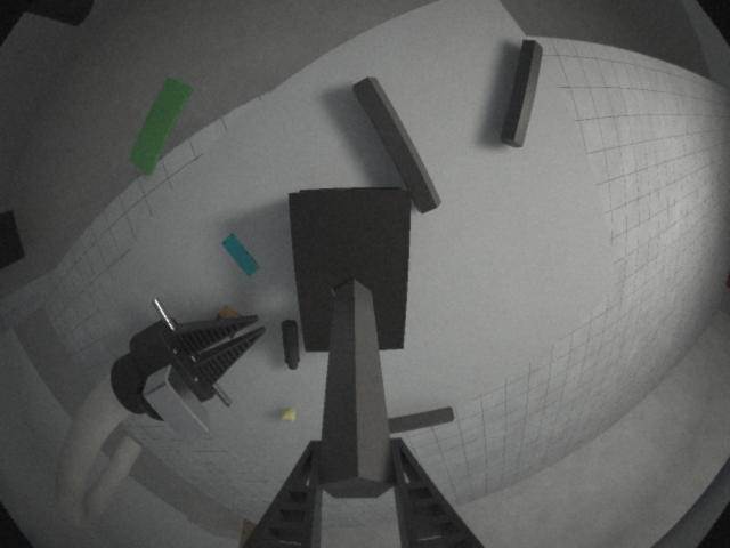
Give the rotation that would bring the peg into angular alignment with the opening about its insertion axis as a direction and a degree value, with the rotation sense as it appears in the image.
anticlockwise 4 deg
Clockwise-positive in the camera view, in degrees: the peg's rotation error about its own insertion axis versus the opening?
4°
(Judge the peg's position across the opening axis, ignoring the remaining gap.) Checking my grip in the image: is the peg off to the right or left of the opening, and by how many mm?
Right, 2.1 mm
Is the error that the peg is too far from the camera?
No
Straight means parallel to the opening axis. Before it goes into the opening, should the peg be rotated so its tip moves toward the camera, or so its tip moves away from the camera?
It should be rotated so its tip moves away from the camera.
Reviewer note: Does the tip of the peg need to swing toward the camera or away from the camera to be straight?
The tip needs to swing 4° away from the camera.
